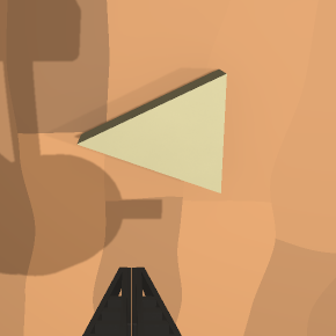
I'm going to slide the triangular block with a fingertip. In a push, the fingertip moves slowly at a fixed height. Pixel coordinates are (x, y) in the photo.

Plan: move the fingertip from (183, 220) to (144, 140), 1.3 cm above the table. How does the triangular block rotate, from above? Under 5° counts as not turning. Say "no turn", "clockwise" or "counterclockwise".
clockwise
